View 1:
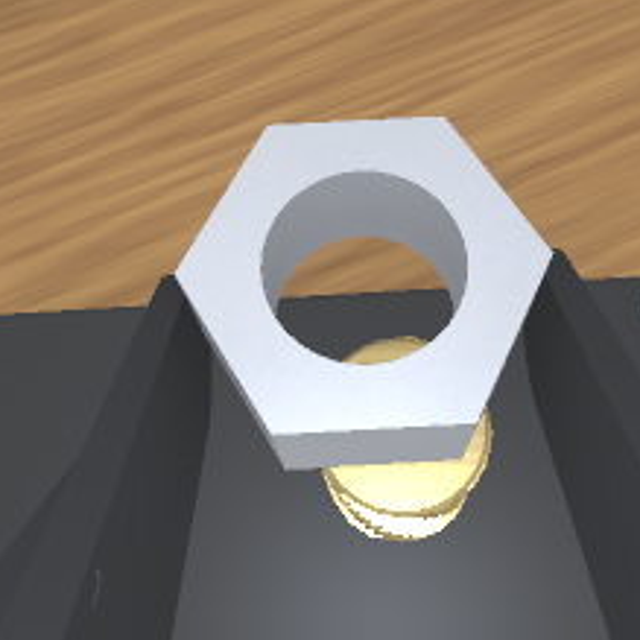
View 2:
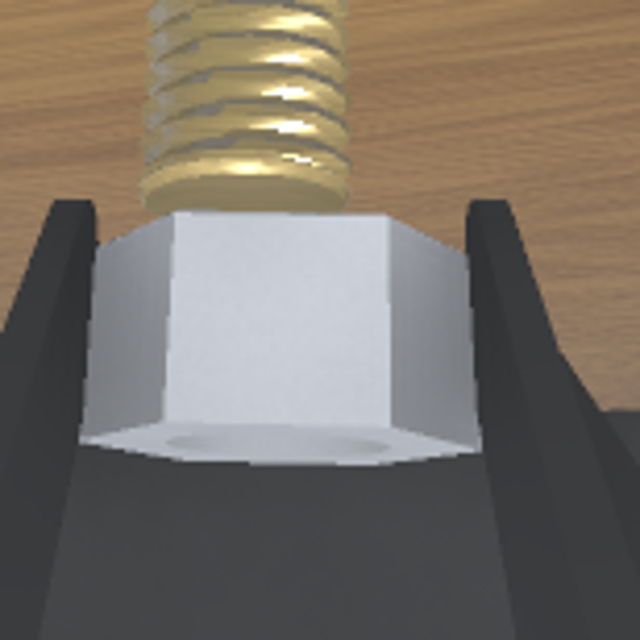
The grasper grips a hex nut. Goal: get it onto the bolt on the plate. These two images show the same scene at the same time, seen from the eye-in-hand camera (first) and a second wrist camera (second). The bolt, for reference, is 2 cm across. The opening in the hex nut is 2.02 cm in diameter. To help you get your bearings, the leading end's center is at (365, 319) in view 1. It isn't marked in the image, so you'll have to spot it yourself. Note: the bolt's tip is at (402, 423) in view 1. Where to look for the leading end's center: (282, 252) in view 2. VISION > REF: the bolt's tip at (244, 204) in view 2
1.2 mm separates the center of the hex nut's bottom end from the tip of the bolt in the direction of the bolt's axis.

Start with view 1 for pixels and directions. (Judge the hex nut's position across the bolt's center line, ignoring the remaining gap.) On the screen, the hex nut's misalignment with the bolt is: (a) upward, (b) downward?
(a) upward
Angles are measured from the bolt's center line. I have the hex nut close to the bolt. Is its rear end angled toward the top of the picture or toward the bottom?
Top
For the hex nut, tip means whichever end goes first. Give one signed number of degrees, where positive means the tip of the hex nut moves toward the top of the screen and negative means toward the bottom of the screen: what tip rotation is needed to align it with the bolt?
3
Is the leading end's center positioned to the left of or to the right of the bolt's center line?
Left
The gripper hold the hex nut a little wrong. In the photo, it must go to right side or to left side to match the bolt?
Right side
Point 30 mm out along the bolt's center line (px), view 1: (407, 356)
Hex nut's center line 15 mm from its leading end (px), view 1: (364, 270)
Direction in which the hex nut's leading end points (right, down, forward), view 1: [0.01, 0.46, 0.89]
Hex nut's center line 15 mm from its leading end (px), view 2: (278, 421)
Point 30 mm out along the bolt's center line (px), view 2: (237, 584)
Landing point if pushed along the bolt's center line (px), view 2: (282, 240)
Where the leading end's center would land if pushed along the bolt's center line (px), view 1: (365, 322)
